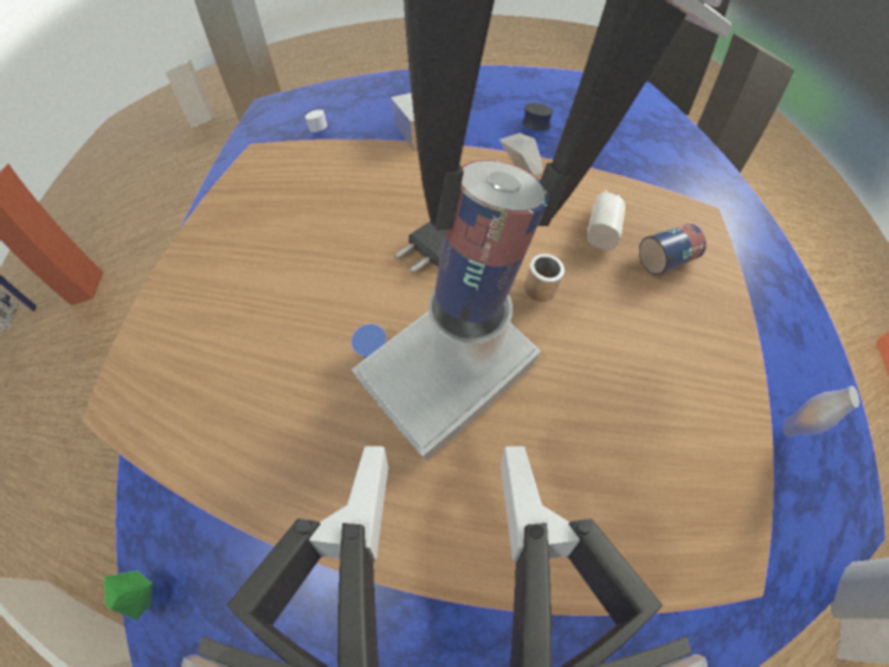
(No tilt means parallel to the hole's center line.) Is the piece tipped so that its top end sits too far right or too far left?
right
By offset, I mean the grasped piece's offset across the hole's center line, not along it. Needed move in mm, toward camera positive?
2.3 mm
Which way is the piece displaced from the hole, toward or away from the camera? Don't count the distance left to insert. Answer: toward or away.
away
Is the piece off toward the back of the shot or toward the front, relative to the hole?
Toward the back
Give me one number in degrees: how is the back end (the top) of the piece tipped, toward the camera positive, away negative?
-6°
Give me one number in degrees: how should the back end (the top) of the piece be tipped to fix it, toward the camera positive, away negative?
+6°
